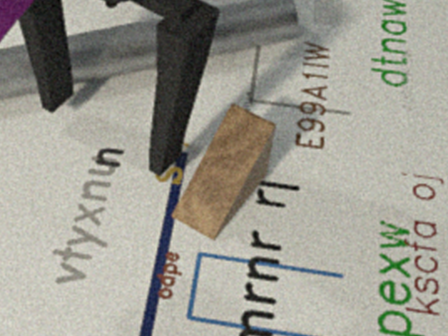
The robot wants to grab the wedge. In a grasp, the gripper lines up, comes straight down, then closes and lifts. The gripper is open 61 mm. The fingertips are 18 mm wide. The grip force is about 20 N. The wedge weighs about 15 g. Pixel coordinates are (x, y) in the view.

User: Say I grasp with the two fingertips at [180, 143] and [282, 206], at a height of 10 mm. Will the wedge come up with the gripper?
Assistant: Yes.
